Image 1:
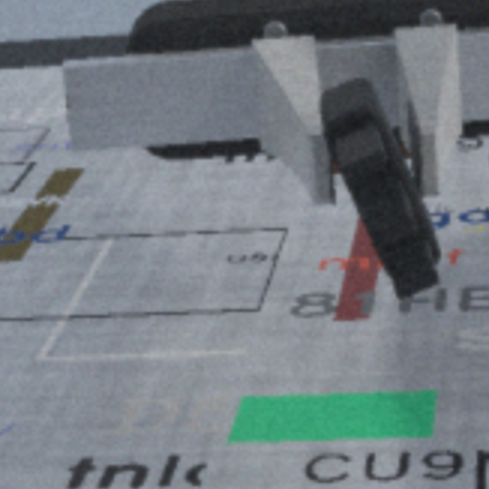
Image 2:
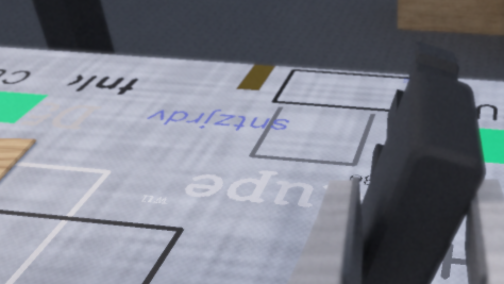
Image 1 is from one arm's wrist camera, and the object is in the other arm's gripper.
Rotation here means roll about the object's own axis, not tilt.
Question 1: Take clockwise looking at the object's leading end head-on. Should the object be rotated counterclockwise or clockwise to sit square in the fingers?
Clockwise
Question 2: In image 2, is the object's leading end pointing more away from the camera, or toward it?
Away
